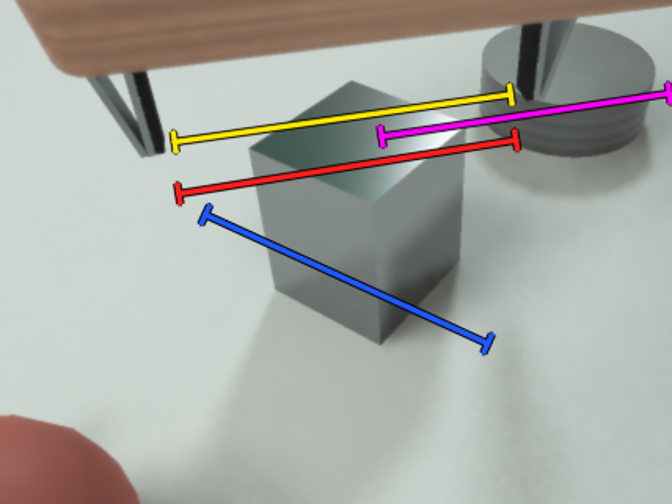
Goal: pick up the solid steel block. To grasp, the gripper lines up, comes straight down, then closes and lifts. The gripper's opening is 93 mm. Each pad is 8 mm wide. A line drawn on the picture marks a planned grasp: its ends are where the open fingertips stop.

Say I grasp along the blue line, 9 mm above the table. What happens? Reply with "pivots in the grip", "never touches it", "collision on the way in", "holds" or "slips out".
holds
